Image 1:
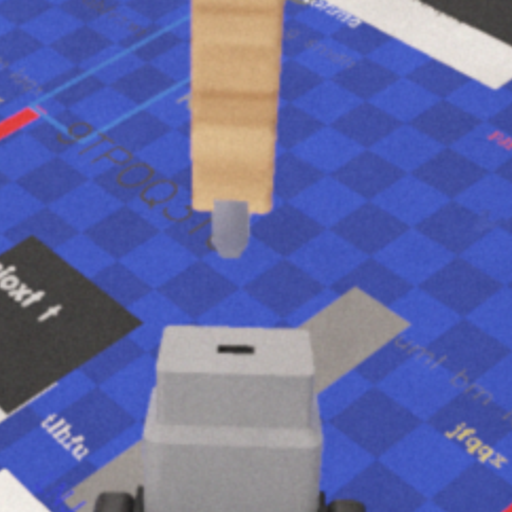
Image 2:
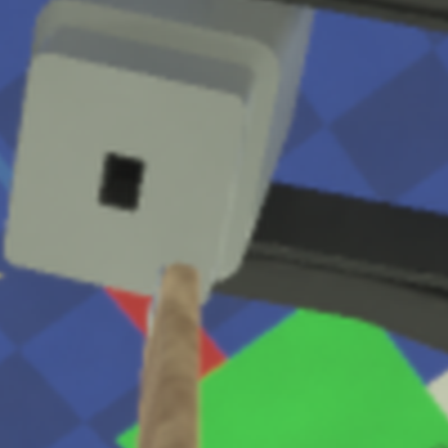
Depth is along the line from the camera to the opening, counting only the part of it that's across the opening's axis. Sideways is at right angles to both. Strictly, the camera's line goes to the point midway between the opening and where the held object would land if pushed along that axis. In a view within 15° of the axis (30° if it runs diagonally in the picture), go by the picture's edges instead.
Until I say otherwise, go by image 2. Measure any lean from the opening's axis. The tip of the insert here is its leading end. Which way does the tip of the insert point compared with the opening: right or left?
Left

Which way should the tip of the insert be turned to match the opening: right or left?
Right

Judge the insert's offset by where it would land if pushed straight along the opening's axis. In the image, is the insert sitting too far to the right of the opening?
Yes

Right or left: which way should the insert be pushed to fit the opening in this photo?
It should be pushed to the left.

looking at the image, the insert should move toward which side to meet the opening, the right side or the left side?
the left side
